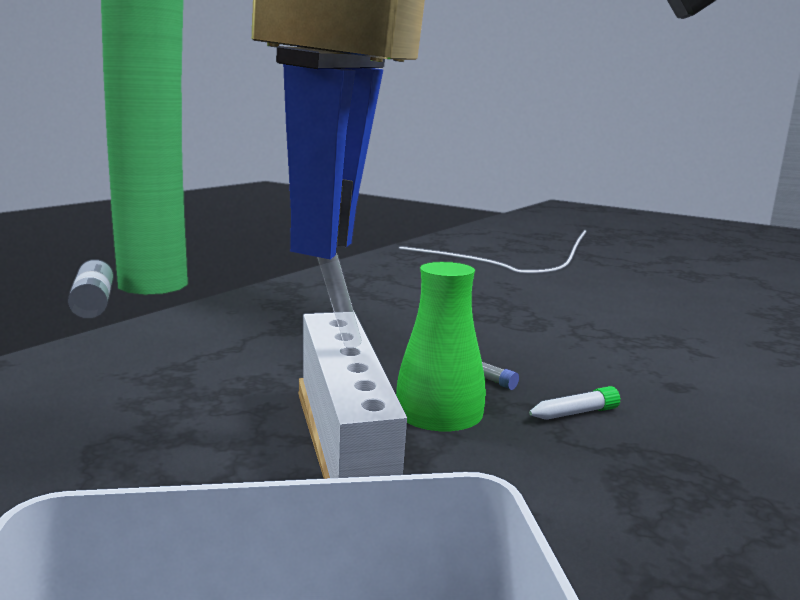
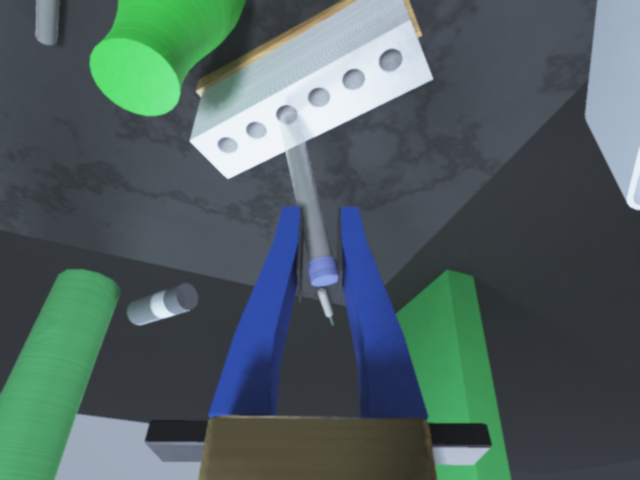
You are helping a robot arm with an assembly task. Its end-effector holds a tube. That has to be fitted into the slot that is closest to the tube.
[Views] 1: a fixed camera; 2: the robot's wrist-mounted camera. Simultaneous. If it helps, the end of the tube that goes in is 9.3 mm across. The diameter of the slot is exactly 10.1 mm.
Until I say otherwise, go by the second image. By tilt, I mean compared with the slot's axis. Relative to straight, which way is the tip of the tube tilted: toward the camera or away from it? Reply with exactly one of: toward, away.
toward
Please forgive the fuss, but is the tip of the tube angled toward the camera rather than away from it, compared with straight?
Yes
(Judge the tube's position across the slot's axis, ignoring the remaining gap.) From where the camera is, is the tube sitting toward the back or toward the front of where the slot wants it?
front
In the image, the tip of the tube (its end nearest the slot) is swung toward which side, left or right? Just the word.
left
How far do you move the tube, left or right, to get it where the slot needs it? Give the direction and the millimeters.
1.1 mm left
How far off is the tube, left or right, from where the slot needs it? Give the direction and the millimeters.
1.1 mm right
